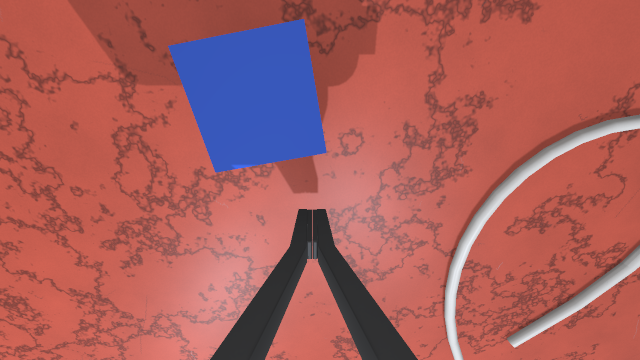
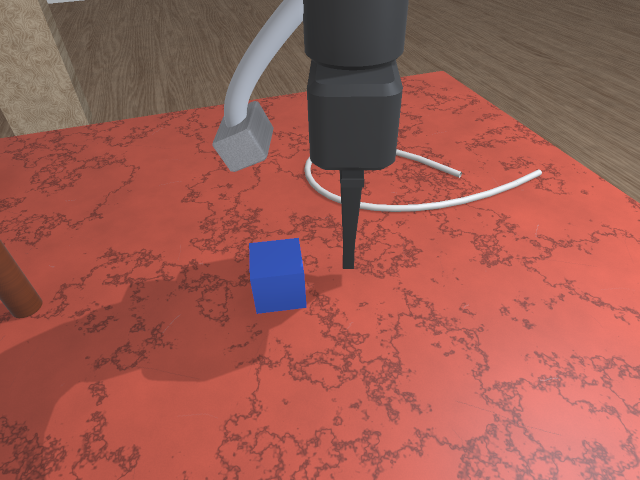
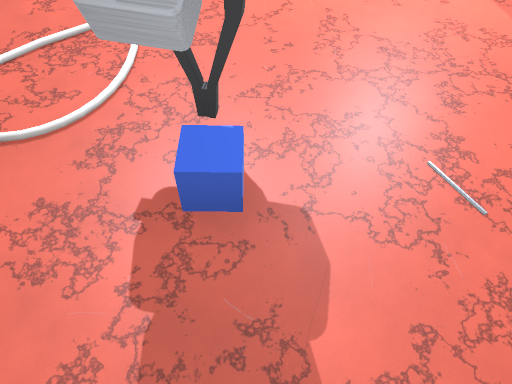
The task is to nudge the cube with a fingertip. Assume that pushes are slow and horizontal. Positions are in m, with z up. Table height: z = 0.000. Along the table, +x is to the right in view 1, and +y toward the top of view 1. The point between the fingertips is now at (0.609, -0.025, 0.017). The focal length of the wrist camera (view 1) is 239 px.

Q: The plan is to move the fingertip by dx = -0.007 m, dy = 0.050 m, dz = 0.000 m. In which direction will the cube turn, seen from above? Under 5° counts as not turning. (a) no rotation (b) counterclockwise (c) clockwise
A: b
